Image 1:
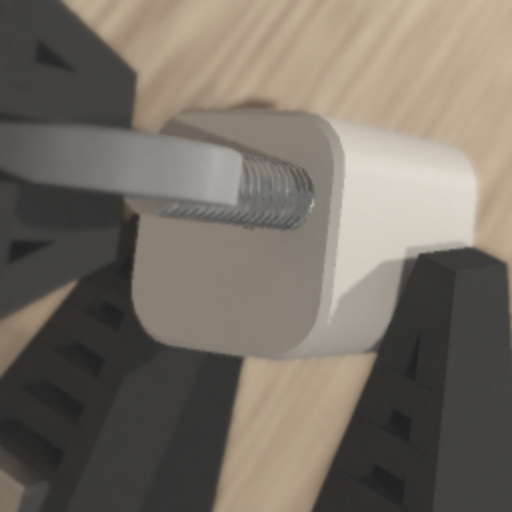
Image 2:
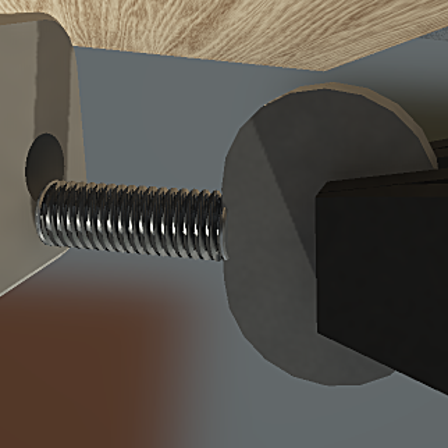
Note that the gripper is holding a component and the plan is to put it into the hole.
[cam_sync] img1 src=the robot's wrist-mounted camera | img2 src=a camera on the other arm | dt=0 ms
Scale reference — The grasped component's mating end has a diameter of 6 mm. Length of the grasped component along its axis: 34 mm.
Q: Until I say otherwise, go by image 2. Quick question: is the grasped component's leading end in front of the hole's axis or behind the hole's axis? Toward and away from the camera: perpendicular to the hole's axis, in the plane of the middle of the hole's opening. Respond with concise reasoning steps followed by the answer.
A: Image 2: tip at (51, 212), hole at (45, 168)
Image 1: tip at (288, 197), hole at (254, 193)
Let g be the gap along the axis, d the offset away from image 2's camera, and s the offset downward in image 2
s ≈ 3.8 mm
In image 2 it looks 0.7 mm out along the axis: 0.85 g + 0.53 d - 0.02 s = 0.7
In image 1 it looks 0.0 mm across the axis (down is positive): -0.97 d + 0.26 s = 0.0
Solving: g = 0.3 mm, d = 1.0 mm
Final answer: behind

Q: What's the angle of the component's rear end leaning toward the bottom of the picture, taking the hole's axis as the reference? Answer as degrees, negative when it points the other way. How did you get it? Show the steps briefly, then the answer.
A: Tip at (51, 212)
20 mm back along its center line: (268, 229)
If it were straight, that would be at (266, 223)
The difference has a component of 6.0 px toward the bottom of the picture
At about 12.42 px/mm, that's 6.0 / 12.42 = 0.5 mm
Its rear end leans asin(0.5 / 20) = 1° that way, so its tip points toward the top of the picture
Final answer: 1

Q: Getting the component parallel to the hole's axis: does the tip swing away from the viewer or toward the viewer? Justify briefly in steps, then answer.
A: If it were straight, the component would be seen about 59° from end-on
It's seen about 60° from end-on
Its rear end leans 60 - 59 = 1° away from the viewer, so its tip points toward the viewer
Final answer: away
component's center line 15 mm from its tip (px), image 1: (169, 179)
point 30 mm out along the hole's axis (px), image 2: (386, 180)
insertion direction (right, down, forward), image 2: [-0.95, 0.00, 0.32]
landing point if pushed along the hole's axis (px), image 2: (48, 212)
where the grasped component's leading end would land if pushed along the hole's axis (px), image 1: (289, 197)
